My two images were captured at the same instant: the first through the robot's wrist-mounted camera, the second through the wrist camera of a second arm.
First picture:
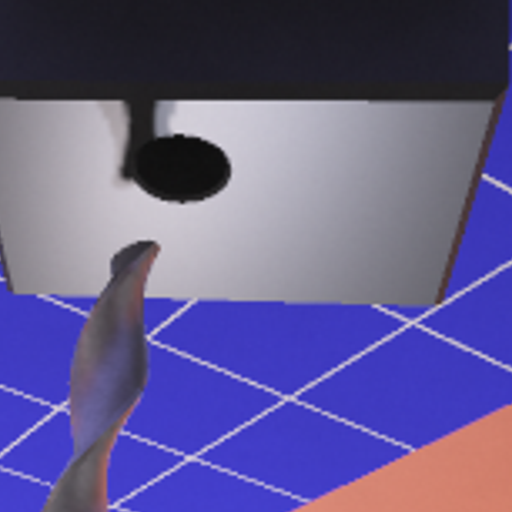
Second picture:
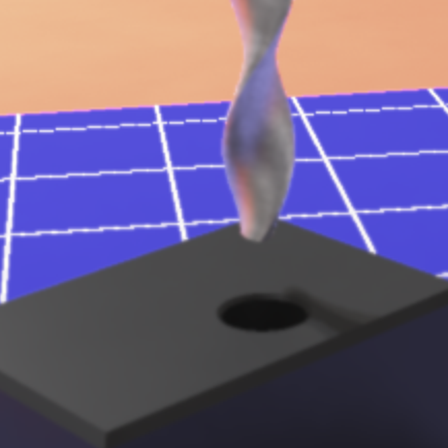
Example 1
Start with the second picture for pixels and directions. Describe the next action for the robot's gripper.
Tilt the gripped part's rear end 2 deg left and 6 deg towards the camera, pivoting on its leading end. Shift the gripped part 1 mm right and 10 mm towards the camera. Then guide it straight in.
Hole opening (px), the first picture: (180, 170)
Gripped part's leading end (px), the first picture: (134, 257)
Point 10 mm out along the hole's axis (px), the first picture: (174, 230)
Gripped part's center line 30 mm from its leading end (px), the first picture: (93, 447)
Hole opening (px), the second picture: (264, 311)
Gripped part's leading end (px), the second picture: (257, 231)
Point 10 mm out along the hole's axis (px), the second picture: (262, 248)
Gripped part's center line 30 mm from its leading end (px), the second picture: (260, 31)
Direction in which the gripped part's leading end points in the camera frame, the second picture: [0.00, 0.96, 0.27]
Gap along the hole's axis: 9 mm
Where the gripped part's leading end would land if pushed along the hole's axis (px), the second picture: (258, 285)
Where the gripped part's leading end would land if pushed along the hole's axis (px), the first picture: (140, 206)
